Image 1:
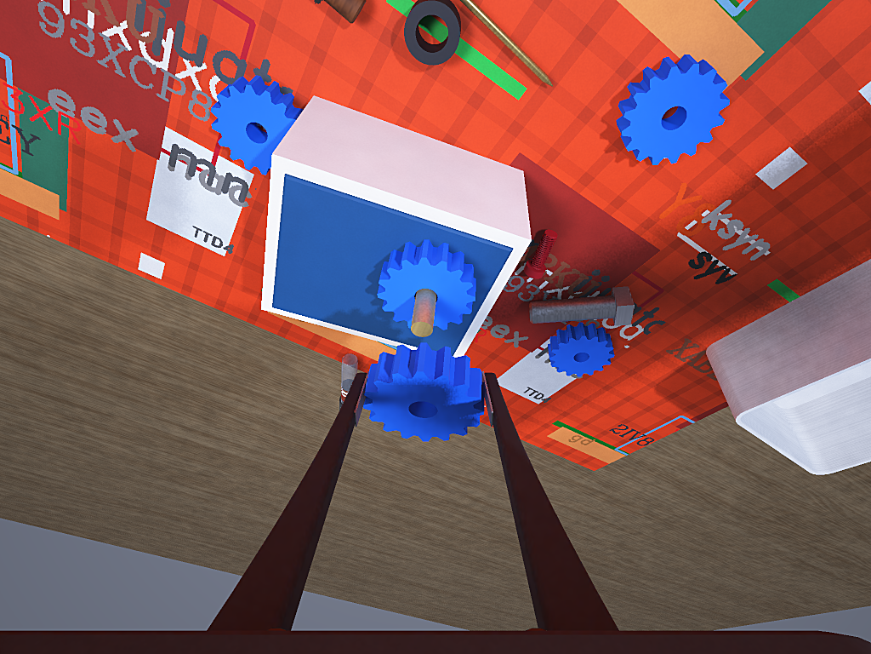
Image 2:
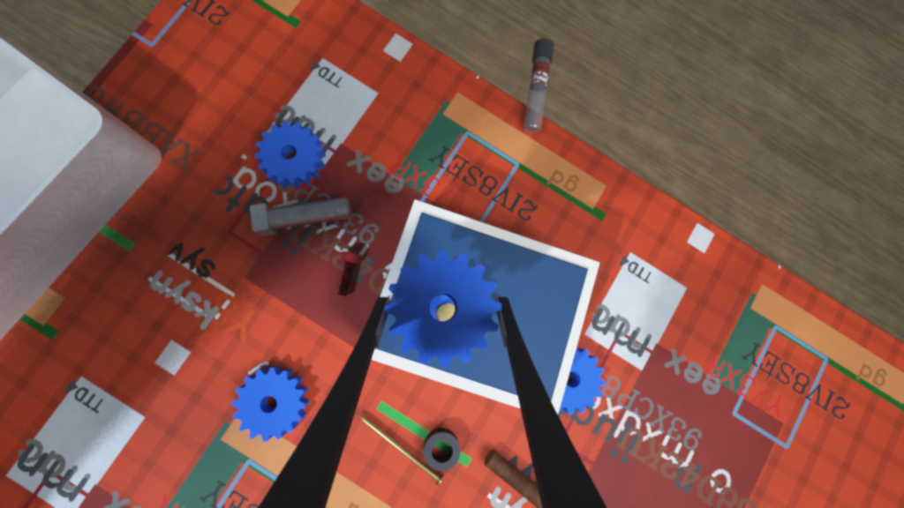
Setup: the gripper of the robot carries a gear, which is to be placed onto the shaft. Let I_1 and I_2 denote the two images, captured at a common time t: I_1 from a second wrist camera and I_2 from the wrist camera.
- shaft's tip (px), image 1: [421, 329]
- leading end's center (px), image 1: [426, 381]
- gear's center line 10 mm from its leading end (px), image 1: [423, 403]
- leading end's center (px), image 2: [441, 308]
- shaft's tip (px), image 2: [447, 313]
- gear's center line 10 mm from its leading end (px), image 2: [443, 307]
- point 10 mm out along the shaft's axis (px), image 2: [449, 313]
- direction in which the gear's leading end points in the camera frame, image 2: [-0.08, 0.14, 0.99]
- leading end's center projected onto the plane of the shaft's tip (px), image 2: [439, 308]
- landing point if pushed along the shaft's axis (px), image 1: [431, 333]
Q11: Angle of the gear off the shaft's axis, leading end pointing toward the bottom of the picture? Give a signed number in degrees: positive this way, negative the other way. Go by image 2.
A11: 0
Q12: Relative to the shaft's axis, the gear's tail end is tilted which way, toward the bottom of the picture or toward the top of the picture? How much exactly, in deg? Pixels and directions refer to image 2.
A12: 0 degrees
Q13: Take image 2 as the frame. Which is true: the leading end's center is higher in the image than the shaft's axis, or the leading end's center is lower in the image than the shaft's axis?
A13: higher
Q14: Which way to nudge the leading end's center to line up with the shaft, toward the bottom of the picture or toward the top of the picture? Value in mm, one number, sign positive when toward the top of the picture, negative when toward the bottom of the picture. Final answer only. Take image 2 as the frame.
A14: -2.1
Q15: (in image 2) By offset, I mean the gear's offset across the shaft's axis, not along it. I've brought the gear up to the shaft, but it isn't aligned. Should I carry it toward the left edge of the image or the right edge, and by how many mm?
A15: The right edge, 4.2 mm
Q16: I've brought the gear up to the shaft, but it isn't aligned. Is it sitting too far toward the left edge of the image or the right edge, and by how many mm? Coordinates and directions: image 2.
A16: The left edge, 4.2 mm
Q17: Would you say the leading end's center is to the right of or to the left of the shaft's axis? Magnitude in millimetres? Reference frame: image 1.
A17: right, 4.4 mm
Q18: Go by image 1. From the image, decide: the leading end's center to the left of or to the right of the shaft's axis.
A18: right
